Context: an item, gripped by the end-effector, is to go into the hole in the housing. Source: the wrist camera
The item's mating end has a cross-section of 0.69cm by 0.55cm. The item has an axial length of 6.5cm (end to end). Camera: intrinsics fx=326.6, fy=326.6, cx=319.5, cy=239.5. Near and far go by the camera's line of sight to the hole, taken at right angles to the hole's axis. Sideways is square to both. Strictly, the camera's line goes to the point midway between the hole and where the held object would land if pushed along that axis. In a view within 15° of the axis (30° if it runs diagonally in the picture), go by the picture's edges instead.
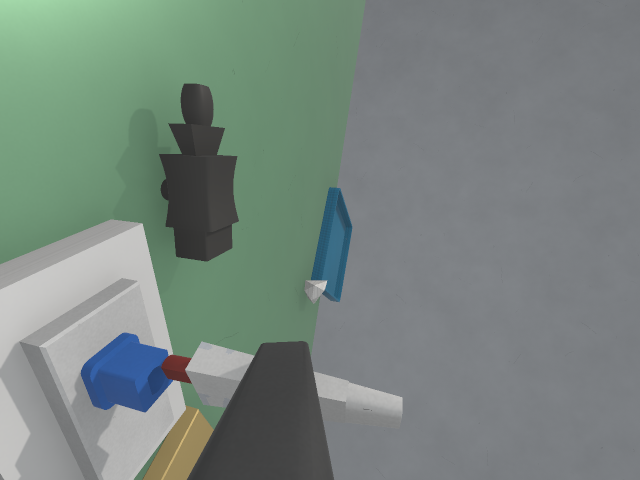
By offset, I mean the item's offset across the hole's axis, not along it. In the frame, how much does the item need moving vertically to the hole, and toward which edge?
4 mm, toward the bottom edge
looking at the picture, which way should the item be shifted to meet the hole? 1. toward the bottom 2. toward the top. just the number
1
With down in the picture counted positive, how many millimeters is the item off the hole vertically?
-4 mm
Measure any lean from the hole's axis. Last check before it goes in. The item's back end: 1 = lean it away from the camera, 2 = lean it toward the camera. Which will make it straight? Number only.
2
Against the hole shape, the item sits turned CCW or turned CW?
CCW
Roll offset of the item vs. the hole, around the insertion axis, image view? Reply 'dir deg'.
ccw 14
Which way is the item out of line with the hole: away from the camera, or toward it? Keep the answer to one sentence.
It is out of line away from the camera.
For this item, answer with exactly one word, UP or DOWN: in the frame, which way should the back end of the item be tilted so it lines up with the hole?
DOWN
